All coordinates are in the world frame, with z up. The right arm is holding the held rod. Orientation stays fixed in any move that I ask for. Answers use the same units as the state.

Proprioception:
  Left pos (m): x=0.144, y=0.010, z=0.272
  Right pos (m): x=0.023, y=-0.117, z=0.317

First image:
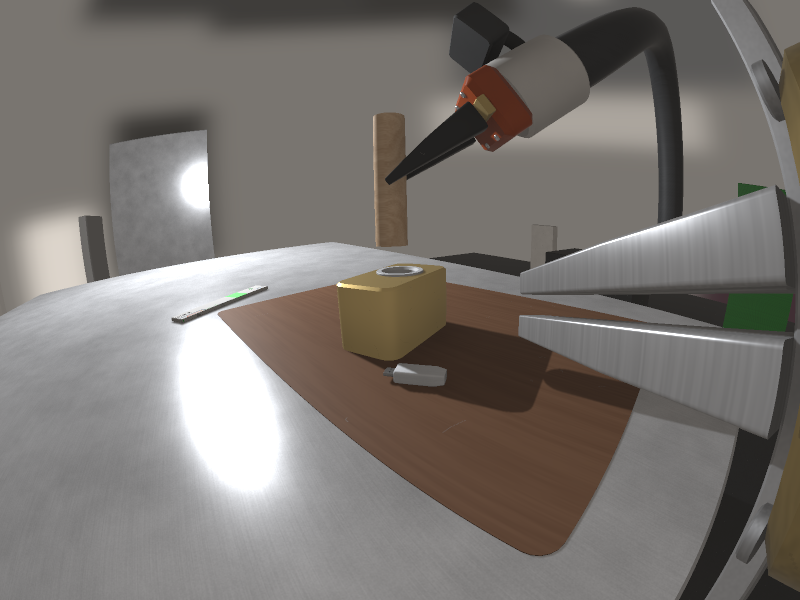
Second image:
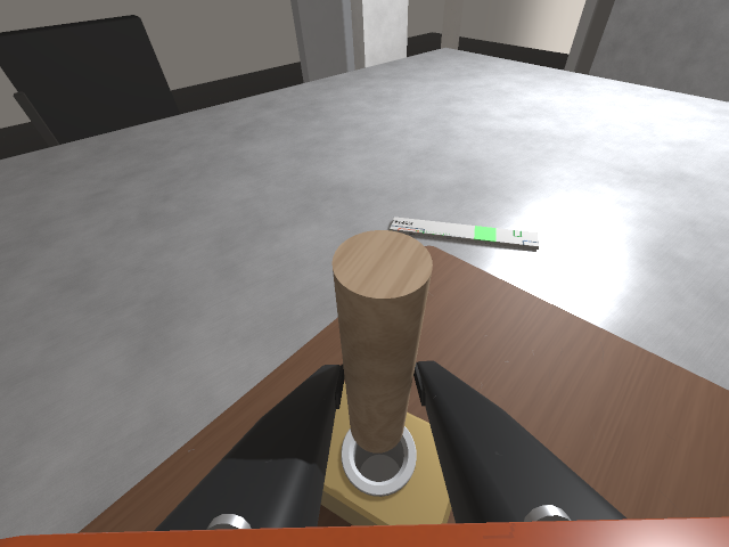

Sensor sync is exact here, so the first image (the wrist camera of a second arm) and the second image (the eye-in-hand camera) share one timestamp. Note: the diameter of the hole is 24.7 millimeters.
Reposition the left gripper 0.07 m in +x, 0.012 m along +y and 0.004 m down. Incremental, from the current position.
x=0.070, y=0.012, z=-0.004
